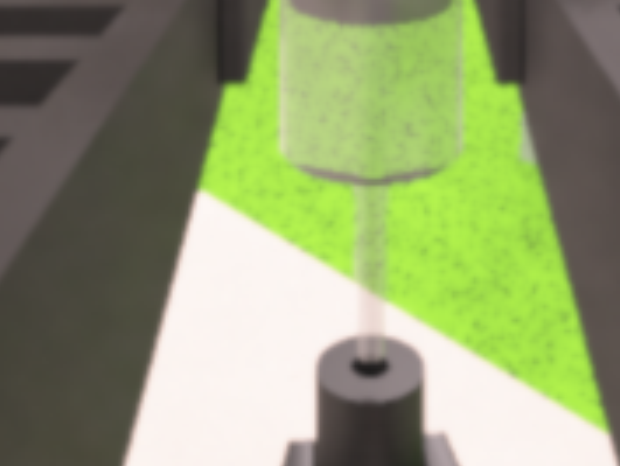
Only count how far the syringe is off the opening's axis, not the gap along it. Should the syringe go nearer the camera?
No

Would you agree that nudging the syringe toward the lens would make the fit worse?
Yes

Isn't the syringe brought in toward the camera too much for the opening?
Yes
